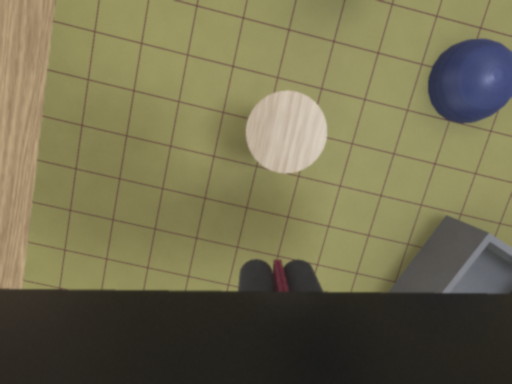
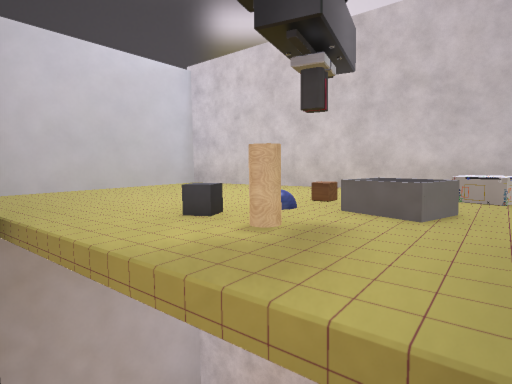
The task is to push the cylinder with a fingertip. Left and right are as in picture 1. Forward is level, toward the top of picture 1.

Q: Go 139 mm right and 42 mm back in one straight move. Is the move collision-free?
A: Yes
